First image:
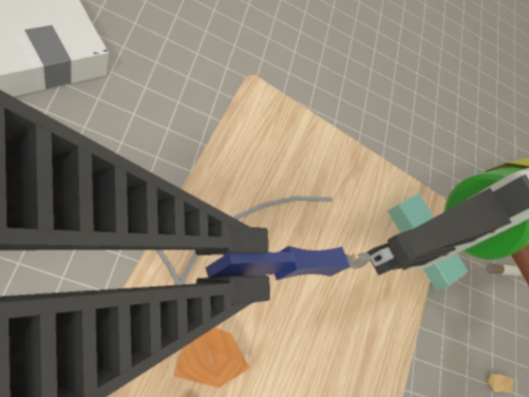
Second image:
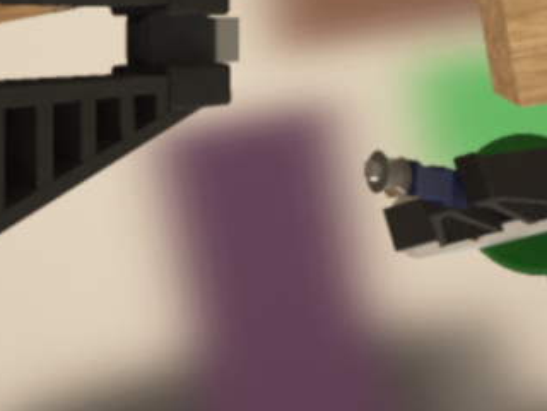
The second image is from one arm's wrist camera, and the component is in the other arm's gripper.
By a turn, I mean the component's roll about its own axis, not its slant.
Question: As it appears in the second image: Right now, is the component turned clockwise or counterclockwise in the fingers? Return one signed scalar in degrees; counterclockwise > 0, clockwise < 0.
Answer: -22
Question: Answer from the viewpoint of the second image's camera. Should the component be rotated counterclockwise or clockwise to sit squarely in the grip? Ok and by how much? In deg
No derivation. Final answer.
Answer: counterclockwise, 22 degrees
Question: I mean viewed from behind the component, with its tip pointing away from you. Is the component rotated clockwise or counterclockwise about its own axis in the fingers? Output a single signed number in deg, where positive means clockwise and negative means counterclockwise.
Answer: -22
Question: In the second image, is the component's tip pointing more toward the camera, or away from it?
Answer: toward
